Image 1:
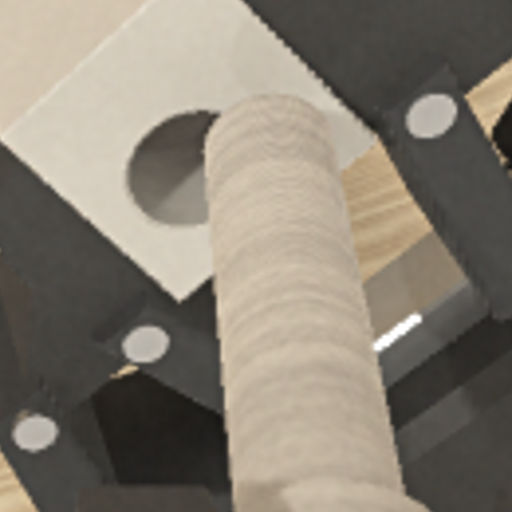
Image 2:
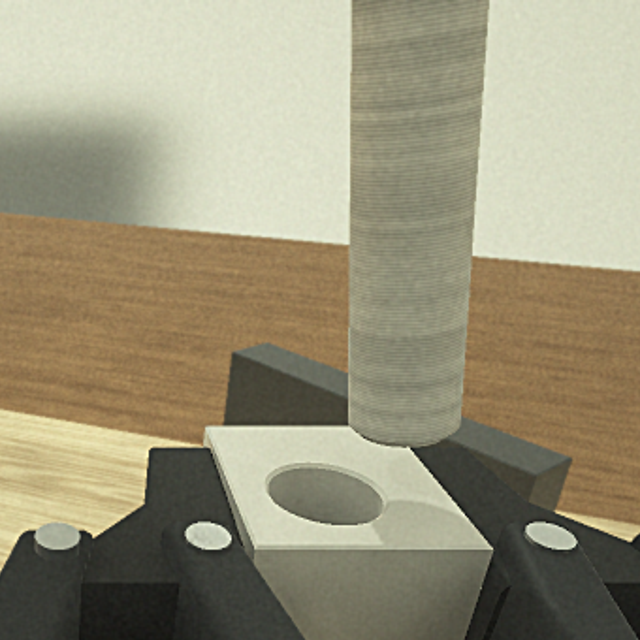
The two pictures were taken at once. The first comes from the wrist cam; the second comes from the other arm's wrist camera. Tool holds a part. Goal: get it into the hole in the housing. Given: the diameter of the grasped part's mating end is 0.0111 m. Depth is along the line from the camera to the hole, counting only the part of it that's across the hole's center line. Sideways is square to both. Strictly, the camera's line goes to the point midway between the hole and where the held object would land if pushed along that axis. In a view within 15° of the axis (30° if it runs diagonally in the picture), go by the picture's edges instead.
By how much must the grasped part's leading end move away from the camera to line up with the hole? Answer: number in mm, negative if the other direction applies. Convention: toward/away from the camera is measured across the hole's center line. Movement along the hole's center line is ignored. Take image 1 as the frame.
3.4
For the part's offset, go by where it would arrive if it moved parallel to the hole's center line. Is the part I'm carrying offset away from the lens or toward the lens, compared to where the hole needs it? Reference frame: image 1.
It's offset toward the lens.
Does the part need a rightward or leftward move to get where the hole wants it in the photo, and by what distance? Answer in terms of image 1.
Leftward, 6.9 mm
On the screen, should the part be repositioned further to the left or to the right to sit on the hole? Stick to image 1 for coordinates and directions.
It should be repositioned further to the left.
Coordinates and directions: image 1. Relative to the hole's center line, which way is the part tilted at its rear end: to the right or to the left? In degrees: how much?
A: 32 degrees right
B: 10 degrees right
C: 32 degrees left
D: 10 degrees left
D
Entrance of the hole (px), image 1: [193, 172]
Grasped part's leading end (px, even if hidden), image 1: [267, 143]
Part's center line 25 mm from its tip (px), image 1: [289, 298]
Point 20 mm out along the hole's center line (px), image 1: [242, 276]
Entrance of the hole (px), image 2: [325, 492]
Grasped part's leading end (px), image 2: [402, 429]
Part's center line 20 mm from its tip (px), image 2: [409, 245]
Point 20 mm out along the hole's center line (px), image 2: [360, 322]
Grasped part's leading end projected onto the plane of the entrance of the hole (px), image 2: [388, 485]
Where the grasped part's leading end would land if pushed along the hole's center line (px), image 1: [248, 109]
